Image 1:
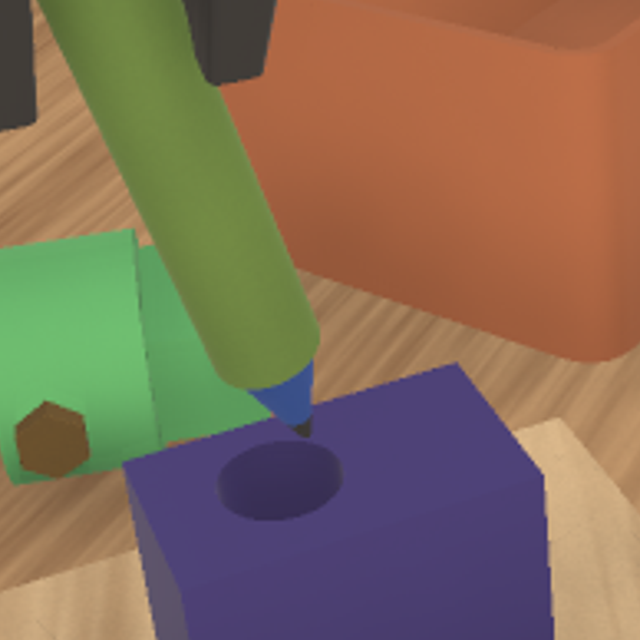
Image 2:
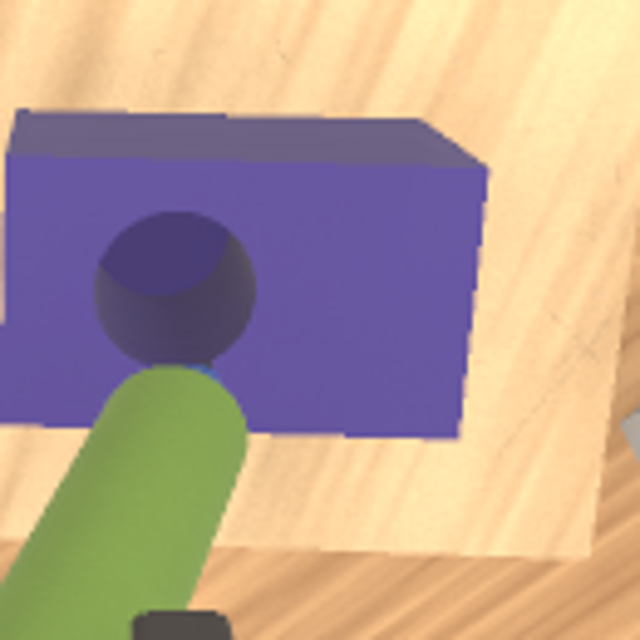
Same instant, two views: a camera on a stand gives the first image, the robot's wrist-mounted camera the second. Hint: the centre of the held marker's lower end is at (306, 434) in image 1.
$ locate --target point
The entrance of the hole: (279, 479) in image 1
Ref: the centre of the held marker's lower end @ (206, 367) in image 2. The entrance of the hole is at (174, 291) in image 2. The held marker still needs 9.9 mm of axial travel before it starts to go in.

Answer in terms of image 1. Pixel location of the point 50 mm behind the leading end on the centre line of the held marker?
(175, 144)
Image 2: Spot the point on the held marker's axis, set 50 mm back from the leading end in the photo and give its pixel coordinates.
(87, 615)
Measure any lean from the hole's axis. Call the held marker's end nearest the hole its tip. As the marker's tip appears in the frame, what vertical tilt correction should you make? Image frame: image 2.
Tip tilted down
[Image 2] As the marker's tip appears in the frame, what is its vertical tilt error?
Tip tilted up
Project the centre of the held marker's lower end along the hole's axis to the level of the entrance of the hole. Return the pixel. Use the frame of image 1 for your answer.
(314, 496)
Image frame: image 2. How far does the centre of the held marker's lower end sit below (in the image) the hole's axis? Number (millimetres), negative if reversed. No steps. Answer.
5.5
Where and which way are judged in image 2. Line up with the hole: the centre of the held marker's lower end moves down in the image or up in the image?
Up
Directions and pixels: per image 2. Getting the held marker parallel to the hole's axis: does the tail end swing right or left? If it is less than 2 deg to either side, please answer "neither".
Right
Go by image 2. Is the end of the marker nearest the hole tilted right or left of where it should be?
right
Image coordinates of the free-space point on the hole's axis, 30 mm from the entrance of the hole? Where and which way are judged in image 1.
(251, 286)
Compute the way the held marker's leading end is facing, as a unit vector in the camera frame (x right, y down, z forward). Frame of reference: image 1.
[0.27, 0.72, 0.64]
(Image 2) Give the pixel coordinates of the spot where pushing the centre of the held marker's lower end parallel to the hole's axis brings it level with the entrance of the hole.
(200, 342)
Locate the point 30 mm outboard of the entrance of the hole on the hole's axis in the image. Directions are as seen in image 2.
(192, 368)
